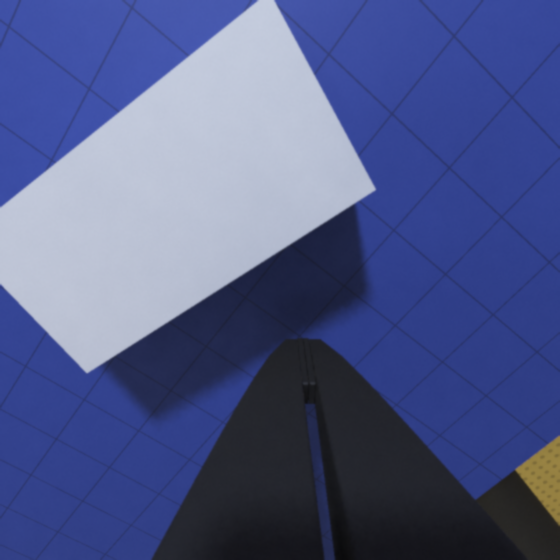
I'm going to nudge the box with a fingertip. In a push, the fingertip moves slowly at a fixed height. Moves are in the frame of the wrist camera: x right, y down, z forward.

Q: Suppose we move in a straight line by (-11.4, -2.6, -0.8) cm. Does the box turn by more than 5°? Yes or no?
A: Yes
